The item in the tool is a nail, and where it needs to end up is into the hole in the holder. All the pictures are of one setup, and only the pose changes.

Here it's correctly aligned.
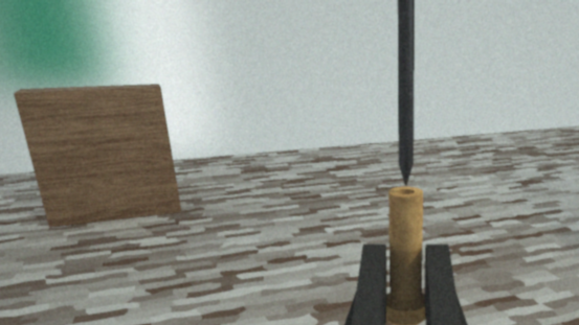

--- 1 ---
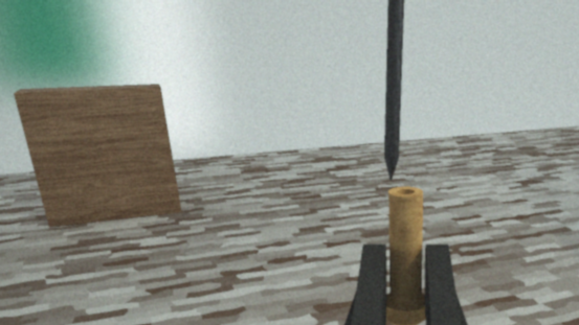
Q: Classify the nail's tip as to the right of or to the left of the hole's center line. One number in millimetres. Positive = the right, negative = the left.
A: -2.9
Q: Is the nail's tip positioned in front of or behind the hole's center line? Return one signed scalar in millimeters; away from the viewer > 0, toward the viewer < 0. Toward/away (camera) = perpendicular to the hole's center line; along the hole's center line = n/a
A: 2.1

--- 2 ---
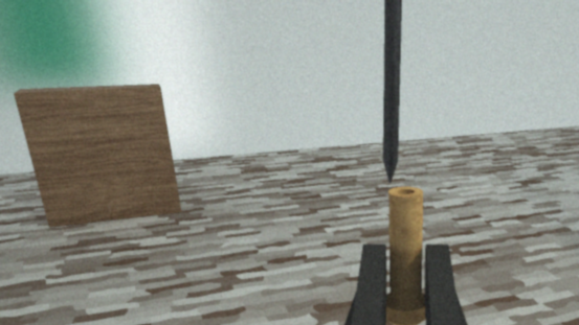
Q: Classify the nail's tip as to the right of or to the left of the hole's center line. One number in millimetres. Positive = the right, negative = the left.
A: -3.0
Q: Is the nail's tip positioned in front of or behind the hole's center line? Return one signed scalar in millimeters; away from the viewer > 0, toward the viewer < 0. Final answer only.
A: -1.3

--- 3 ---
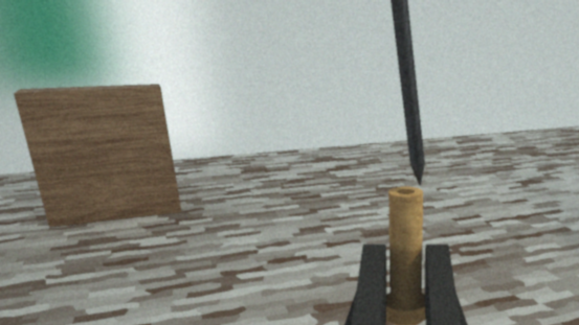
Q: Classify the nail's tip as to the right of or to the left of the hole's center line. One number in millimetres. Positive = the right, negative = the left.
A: 2.7
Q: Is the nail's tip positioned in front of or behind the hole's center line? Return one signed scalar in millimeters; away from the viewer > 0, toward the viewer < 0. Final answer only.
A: 1.3

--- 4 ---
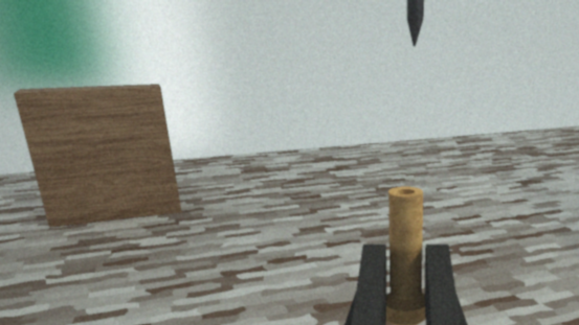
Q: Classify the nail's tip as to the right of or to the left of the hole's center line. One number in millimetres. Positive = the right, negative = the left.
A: 1.4
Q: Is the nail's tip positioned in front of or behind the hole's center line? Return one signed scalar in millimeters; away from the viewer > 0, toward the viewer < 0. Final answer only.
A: -0.8
